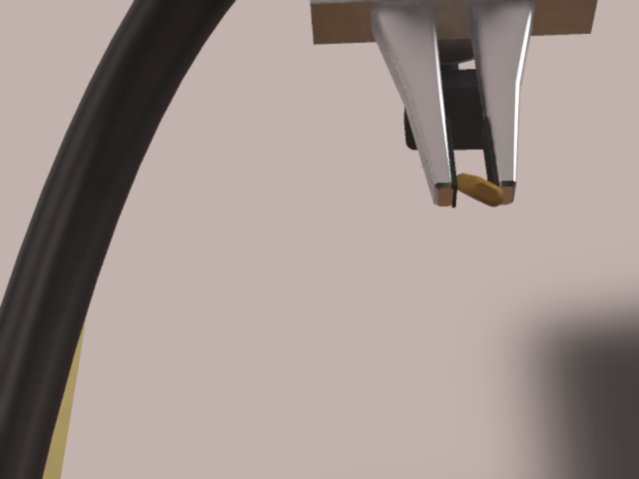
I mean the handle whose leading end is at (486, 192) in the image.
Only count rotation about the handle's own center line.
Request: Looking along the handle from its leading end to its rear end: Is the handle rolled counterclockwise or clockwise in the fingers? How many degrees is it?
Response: Clockwise, 30 deg
